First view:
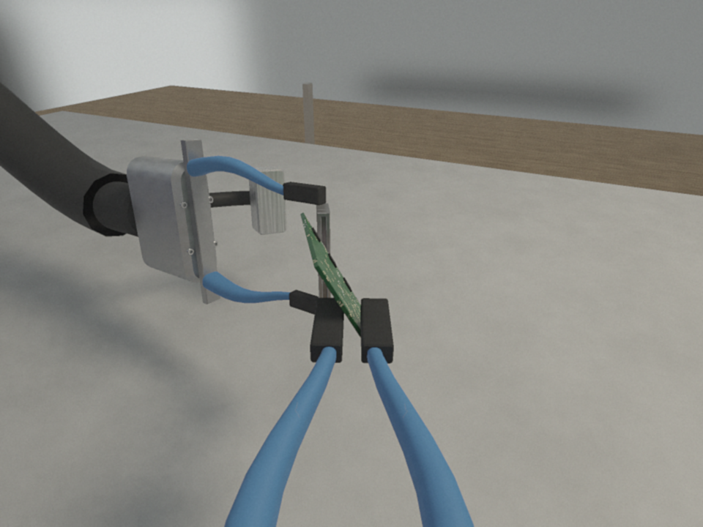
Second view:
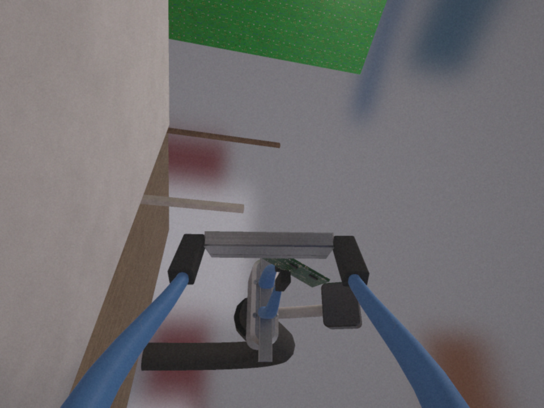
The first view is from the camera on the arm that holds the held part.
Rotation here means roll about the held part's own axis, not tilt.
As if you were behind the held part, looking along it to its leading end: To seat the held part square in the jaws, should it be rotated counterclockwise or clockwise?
Clockwise
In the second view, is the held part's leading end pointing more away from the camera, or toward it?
Toward
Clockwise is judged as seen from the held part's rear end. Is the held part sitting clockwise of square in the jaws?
No
